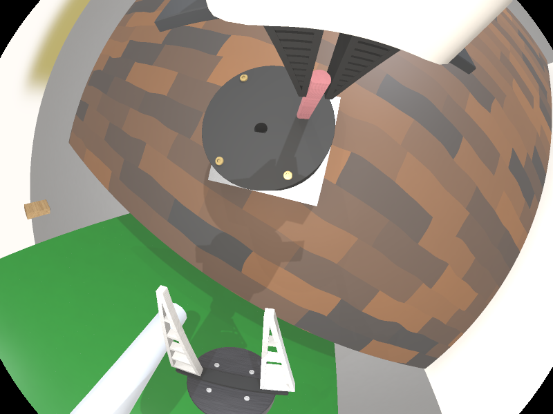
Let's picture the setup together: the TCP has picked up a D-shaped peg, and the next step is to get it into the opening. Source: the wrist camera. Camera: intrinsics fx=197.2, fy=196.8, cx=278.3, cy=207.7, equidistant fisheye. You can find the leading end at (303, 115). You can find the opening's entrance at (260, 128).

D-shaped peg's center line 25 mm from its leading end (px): (308, 103)
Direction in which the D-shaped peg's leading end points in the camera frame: [-0.01, -0.16, 0.99]
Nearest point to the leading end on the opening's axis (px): (260, 127)
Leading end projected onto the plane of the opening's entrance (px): (303, 116)
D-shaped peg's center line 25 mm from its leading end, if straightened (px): (302, 101)
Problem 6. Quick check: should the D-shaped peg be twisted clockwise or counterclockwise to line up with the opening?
clockwise
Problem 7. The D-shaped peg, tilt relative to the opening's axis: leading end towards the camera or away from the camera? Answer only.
Away
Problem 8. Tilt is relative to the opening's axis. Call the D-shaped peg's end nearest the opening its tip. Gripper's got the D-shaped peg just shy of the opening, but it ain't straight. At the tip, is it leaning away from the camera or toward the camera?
Away
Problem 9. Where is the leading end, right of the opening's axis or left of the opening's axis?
Right
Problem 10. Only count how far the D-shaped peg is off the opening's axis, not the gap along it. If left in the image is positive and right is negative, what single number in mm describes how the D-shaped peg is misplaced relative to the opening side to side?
-34.3 mm
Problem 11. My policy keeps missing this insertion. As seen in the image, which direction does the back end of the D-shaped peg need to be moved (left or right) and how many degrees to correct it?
Left, 7 degrees
